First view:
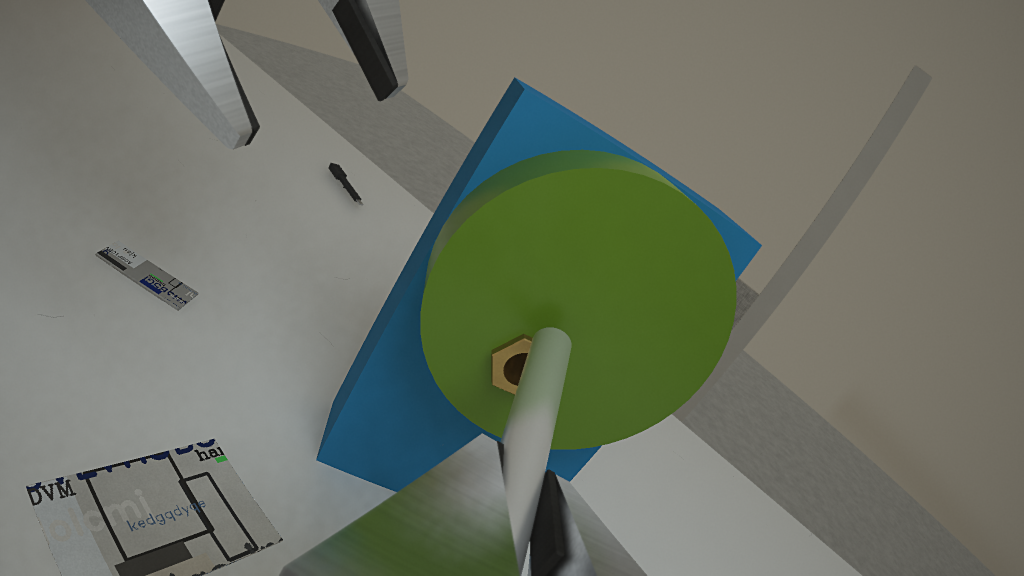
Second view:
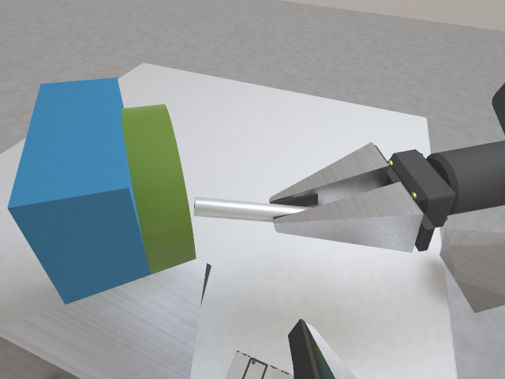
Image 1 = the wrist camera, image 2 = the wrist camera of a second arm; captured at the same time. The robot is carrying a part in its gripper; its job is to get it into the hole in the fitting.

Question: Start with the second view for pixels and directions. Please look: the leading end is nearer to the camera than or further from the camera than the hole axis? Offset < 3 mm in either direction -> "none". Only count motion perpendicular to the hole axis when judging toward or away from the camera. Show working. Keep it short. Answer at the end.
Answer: The second view: leading end at [194, 206], hole at [189, 224]
The first view: leading end at [551, 344], hole at [523, 369]
Let g be the gap along the axis, d the offset away from the second view's camera, and s the offset downward in the second view
s ≈ -11.0 mm
In the second view it looks 5.4 mm out along the axis: 1.0 g - 0.08 d = 5.4
In the first view it looks -6.7 mm out along the axis: 0.58 g + 0.81 d + 0.07 s = -6.7
Solving: g = 4.6 mm, d = -10.6 mm
=> Nearer
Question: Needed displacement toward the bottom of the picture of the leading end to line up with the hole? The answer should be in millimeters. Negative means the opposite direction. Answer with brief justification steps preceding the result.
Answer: Leading end at [194, 206], hole at [189, 224]
Gap along the axis ≈ 4.6 mm
Pushed straight in, it lands at [187, 207]
Its miss has a component of 16.9 px toward the top of the picture
Scale that way ≈ 1.53 px/mm
Offset = 16.9 / 1.53 = 11.0 mm
=> +11.0
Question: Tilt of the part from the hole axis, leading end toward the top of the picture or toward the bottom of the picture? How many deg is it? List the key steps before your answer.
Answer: Leading end at [194, 206]
50 mm back along its center line: [268, 212]
If it were straight, that would be at [267, 192]
The difference has a component of 20.3 px toward the bottom of the picture
At about 1.47 px/mm, that's 20.3 / 1.47 = 13.8 mm
Its tail end leans asin(13.8 / 50) = 16° that way, so its leading end points toward the top of the picture
=> Up, 16 degrees
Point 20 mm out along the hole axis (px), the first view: [529, 407]
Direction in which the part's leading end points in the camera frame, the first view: [0.20, -0.49, 0.85]
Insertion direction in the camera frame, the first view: [-0.08, -0.45, 0.89]
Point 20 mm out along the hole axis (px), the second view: [218, 218]
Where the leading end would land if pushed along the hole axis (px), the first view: [549, 336]
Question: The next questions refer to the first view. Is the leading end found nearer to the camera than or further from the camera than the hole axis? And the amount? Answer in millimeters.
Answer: Nearer, 11.0 mm
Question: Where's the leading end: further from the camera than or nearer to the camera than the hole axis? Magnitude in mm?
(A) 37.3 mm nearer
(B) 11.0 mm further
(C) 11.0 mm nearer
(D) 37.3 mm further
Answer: C
